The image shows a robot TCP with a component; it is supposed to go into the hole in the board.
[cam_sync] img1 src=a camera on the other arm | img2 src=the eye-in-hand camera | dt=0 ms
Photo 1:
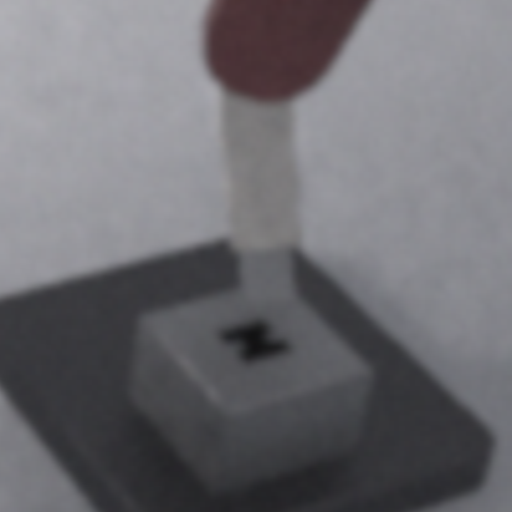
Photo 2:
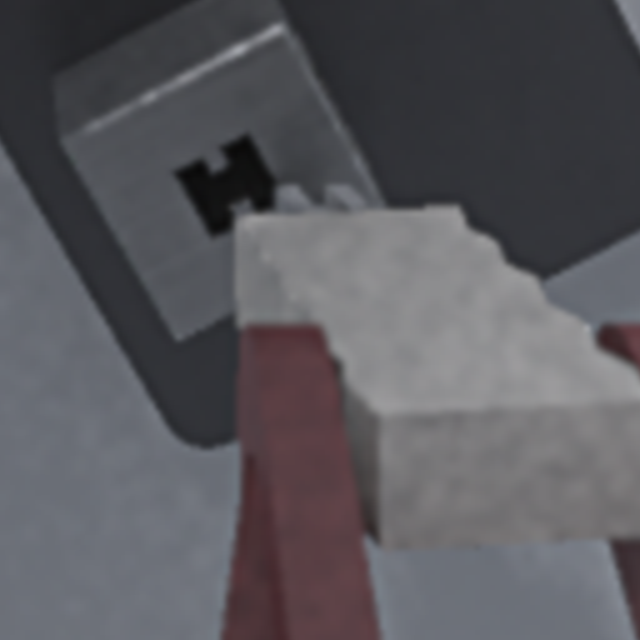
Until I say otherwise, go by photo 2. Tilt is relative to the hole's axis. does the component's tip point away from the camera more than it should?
yes
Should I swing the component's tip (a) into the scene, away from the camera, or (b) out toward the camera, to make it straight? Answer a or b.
b
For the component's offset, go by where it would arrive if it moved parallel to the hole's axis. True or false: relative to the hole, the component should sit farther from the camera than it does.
False
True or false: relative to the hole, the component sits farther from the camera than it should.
True
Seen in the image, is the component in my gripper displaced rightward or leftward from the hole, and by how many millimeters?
Rightward, 4.9 mm
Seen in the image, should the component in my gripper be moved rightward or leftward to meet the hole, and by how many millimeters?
Leftward, 4.9 mm
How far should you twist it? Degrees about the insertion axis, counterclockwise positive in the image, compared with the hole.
+28
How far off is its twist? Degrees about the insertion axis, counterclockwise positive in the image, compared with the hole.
-28
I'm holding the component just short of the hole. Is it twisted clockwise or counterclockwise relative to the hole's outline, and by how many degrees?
Clockwise, 28 degrees.
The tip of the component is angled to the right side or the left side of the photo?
It is angled to the left side.
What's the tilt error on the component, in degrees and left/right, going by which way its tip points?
6° left
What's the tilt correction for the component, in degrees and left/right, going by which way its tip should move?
6° right
